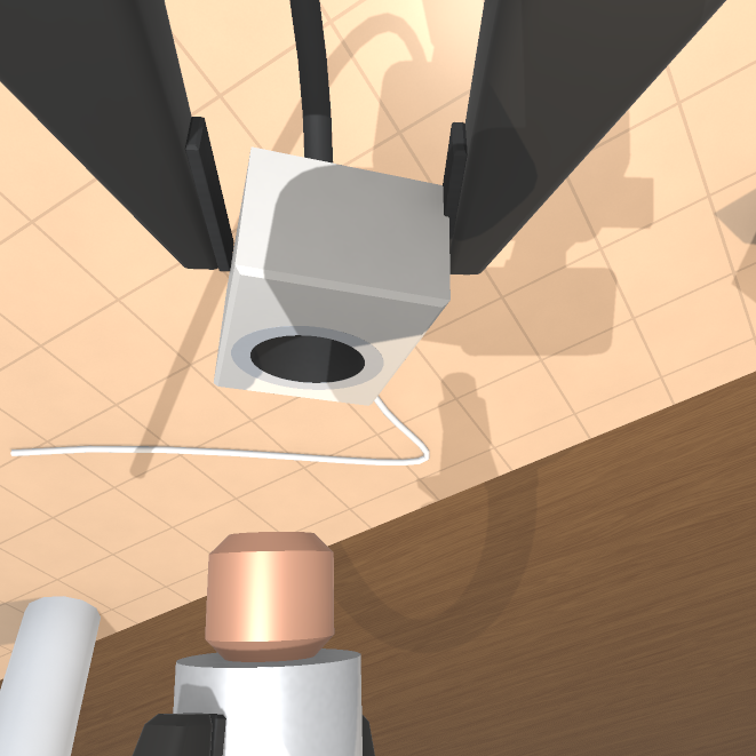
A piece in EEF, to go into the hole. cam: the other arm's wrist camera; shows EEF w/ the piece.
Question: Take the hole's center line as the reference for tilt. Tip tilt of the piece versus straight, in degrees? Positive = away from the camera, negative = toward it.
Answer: -7°
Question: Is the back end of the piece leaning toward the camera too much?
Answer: No
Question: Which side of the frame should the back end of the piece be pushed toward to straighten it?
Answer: Left
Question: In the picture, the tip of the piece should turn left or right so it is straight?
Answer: right
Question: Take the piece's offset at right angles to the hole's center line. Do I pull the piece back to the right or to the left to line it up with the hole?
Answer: right
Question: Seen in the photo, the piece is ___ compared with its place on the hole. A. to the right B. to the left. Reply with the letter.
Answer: B
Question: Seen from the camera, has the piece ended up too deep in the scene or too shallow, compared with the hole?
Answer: Too deep
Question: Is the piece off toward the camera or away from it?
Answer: away
